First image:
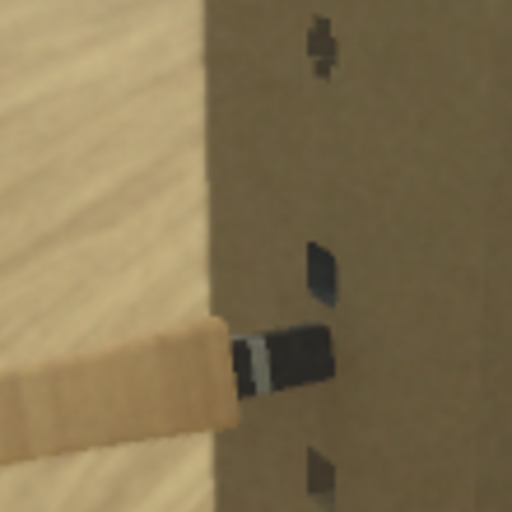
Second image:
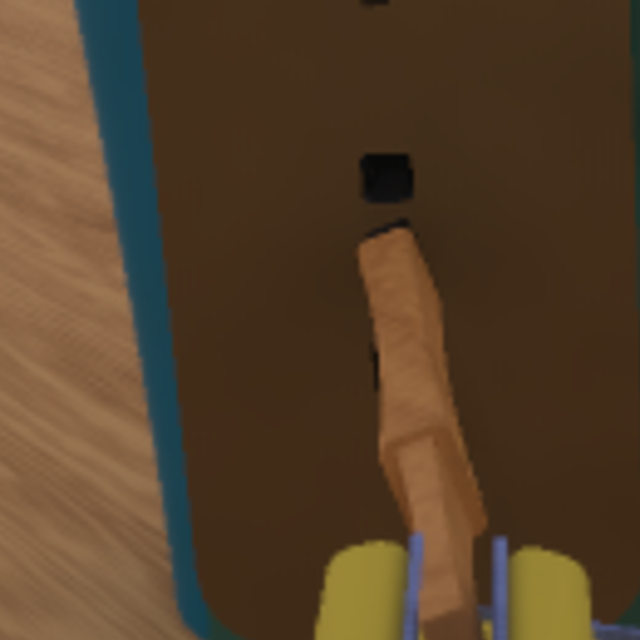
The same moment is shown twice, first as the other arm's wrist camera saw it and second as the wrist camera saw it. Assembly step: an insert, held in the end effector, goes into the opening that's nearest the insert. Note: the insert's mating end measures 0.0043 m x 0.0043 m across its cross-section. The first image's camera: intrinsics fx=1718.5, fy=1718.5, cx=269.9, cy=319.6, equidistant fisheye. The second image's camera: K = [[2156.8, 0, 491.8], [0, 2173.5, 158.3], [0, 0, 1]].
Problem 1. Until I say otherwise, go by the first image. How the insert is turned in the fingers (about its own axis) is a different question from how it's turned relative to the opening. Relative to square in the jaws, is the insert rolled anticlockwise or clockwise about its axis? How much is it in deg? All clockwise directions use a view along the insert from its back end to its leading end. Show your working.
Across its leading end, its midline runs from (314,323) to (321,378)
Square in the fingers, that would run from (321,326) to (314,376)
So it's rolled about 24° anticlockwise
Final answer: Anticlockwise, 24 deg
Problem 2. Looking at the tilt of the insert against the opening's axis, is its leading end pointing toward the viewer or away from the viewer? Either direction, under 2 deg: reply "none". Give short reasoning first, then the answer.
Leading end at (318,351)
20 mm back along its center line: (93,397)
If it were straight, that would be at (79,402)
The difference has a component of 11.9 px toward the viewer
At about 4.46 px/mm, that's 11.9 / 4.46 = 2.7 mm
Its back end leans asin(2.7 / 20) = 8° that way, so its leading end points away from the viewer
Final answer: Away
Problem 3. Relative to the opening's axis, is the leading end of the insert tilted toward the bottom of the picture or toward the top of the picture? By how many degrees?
Down, 1 deg
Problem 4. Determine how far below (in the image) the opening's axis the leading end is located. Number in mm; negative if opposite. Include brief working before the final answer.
Leading end at (318,351), opening at (321,274)
Gap along the axis ≈ 0.5 mm
Pushed straight in, it lands at (323,350)
Its miss has a component of 74.4 px toward the bottom of the picture
Scale that way ≈ 12.9 px/mm
Offset = 74.4 / 12.9 = 5.8 mm
Final answer: 5.8
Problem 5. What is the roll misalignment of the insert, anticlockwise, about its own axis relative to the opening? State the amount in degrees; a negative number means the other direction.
18
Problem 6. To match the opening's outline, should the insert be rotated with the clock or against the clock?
with
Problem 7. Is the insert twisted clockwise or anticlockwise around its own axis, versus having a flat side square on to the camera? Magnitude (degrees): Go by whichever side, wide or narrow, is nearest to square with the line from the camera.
Can't tell exactly from this view: probably between 18 deg clockwise and 21 deg anticlockwise. I'd look again from closer, or from another side.
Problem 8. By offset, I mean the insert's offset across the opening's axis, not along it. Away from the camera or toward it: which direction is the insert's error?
Away from the camera.
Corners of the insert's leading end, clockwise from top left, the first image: (298,323), (330,323), (337,379), (305,377)
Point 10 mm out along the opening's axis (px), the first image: (204,297)
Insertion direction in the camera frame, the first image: [0.89, -0.18, 0.43]
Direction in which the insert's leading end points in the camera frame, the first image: [0.82, -0.16, 0.55]
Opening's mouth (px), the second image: (387,178)
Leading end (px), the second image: (393,246)
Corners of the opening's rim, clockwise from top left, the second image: (359,154), (411,152), (414,201), (362,203)
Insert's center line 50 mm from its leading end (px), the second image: (430,466)
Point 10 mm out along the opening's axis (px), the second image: (378,217)
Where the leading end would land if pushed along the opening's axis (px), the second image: (394,244)
